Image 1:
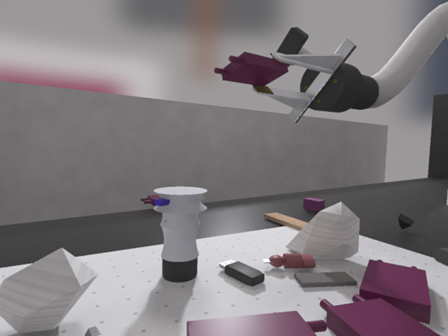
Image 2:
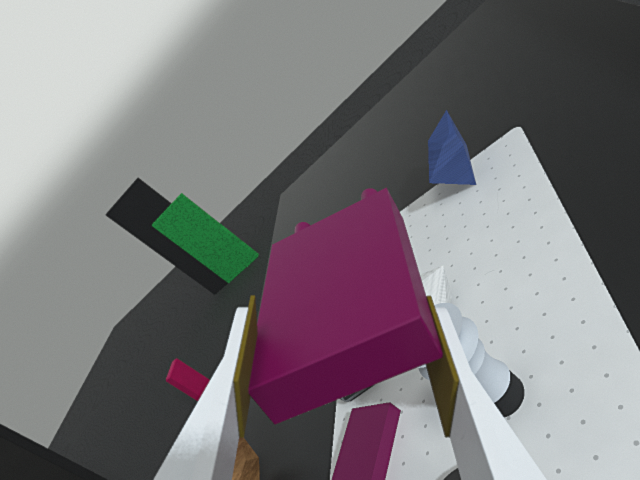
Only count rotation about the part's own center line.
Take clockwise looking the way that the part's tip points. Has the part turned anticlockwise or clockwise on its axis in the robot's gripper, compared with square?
anticlockwise

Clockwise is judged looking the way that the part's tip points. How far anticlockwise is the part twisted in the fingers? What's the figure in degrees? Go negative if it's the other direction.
29

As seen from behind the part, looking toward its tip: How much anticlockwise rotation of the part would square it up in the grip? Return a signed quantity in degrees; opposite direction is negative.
-29

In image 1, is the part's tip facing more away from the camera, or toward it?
toward

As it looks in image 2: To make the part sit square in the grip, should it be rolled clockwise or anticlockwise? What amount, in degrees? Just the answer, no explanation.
29 degrees clockwise
